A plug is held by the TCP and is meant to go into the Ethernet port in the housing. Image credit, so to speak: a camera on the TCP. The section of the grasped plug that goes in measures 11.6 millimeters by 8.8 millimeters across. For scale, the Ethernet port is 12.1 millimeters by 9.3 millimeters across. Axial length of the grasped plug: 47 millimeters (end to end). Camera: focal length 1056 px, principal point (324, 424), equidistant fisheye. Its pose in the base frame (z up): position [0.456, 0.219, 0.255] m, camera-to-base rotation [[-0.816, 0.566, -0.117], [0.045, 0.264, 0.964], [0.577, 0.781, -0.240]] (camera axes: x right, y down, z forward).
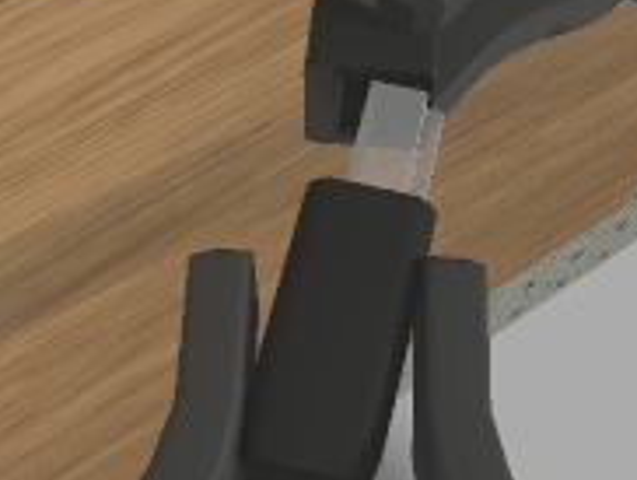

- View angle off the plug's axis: 55.5°

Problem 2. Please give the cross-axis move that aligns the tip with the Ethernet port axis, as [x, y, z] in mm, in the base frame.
[3.1, 2.5, -2.4]

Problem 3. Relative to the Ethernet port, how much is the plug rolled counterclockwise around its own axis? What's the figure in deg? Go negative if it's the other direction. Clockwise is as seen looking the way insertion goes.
0.0

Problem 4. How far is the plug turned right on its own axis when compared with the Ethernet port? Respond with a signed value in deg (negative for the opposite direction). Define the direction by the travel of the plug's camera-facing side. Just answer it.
0.0
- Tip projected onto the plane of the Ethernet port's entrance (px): (398, 99)

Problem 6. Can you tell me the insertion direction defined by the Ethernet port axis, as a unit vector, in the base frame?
[-0.65, 0.08, -0.76]

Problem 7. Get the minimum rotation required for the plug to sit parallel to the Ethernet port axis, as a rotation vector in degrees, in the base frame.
[1, -8, -2]

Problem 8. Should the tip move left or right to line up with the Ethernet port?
Left

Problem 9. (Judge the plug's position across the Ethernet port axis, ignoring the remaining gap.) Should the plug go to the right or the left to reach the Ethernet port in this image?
The left
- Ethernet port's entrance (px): (366, 109)

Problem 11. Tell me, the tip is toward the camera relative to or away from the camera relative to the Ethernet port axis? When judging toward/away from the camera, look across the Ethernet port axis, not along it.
Toward

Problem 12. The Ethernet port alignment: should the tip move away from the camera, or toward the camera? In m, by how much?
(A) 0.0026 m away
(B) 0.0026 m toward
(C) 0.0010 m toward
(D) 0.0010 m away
A
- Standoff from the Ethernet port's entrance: 0.0021 m

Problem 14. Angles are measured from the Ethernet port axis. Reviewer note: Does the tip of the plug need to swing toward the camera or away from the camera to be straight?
The tip needs to swing 2.0° away from the camera.

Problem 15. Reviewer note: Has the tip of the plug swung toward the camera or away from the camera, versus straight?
The tip has swung 2.0° toward the camera.

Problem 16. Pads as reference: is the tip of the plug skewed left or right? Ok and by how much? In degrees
Right, 11.6°

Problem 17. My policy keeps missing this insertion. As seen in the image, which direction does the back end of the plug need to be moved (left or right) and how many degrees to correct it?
Right, 8.3 degrees

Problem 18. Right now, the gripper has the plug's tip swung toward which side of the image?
Right
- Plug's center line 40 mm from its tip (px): (318, 422)
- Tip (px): (397, 113)
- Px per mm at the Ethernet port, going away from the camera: 4.8
